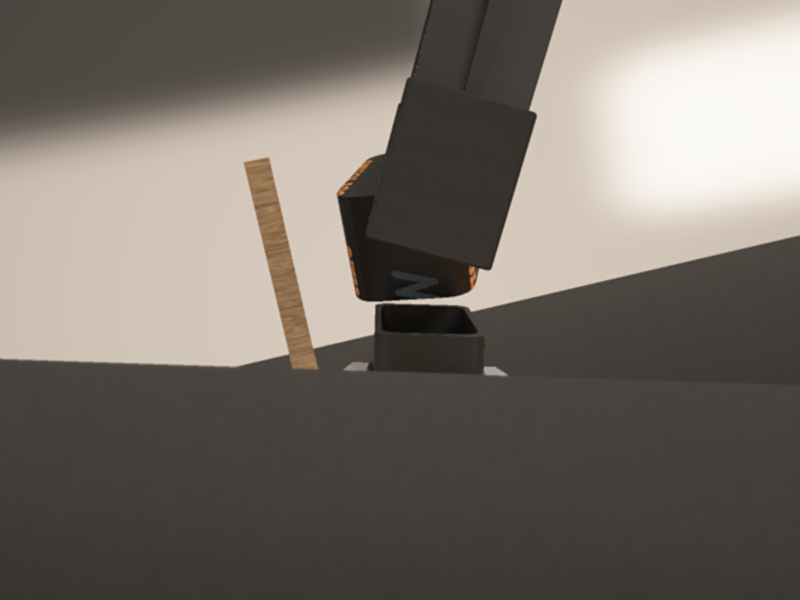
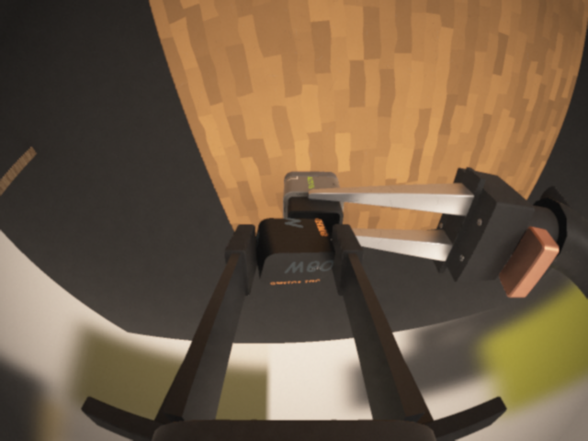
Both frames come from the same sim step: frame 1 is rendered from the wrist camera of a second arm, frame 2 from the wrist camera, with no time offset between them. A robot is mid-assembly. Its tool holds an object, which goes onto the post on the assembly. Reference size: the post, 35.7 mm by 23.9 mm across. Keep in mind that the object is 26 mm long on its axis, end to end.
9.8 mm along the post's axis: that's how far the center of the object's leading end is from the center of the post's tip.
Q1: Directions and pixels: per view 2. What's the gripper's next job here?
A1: Tilt the object's tail end 12 deg left and 12 deg closer to the camera, pivoting on its leading end. Turn it 13 deg counterclockwise, as seen from its tail end. Shift the object 16.8 mm right and 1.3 mm farther from the camera. Then slide it straight on.

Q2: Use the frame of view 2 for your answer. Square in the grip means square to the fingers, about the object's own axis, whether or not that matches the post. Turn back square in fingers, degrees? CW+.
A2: -15°

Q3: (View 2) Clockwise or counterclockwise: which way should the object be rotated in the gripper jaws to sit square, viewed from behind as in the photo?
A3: Counterclockwise
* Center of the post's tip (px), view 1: (425, 318)
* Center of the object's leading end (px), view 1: (424, 266)
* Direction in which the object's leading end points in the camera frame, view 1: [0.15, 0.90, 0.40]
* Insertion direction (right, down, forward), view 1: [-0.03, 0.98, 0.18]
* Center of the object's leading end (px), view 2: (288, 235)
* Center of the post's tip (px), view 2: (315, 226)
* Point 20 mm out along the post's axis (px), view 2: (317, 246)
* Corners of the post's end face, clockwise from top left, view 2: (287, 210), (344, 210), (340, 240), (287, 240)
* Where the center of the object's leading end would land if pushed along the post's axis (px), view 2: (289, 225)
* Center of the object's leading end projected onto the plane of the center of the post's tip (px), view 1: (422, 304)
